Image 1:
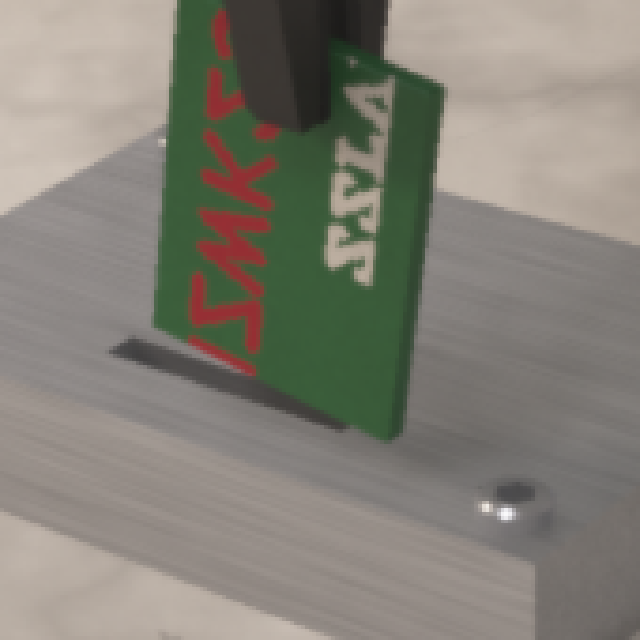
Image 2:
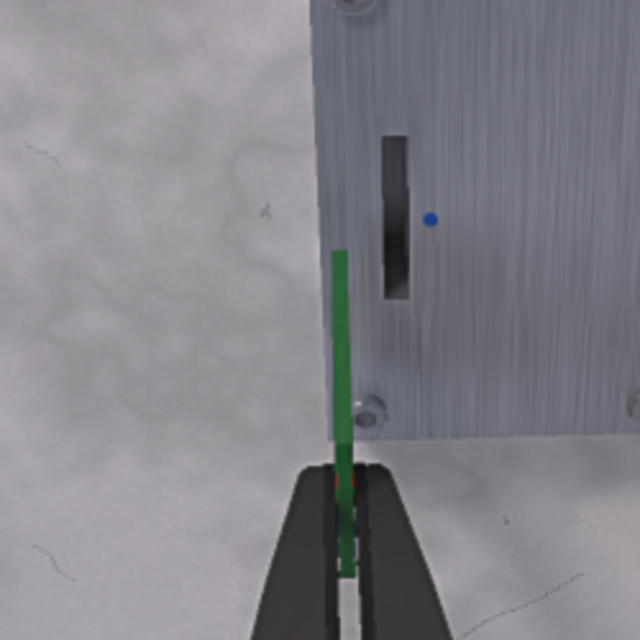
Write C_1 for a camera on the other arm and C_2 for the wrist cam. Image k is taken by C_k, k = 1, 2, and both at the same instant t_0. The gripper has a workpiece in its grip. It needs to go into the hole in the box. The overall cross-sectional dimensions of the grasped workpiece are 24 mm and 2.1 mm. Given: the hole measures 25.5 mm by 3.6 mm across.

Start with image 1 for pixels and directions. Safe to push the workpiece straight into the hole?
No. Swing the workpiece's back end 6° to the left and 6° further from the camera, pivoting on its leading end. Move the workpiece 3.4 mm to the left and 12.6 mm further from the camera. Then slide it straight in.
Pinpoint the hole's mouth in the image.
(233, 383)
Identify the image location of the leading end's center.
(274, 380)
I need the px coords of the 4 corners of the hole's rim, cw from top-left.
(106, 352), (132, 336), (367, 415), (341, 432)
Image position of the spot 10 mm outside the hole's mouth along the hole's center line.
(229, 278)
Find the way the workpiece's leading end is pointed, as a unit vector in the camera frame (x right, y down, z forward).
[-0.03, 0.82, 0.57]
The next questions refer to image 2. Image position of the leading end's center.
(341, 317)
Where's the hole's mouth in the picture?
(395, 220)
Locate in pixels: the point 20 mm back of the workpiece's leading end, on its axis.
(344, 433)
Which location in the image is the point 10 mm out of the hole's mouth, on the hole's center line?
(400, 261)
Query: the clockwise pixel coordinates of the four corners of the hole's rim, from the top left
(380, 136), (408, 135), (410, 299), (384, 299)
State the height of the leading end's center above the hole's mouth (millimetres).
6.9
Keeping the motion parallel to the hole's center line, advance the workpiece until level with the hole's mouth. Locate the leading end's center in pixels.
(340, 288)
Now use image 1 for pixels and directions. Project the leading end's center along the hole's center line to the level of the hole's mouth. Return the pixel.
(277, 454)
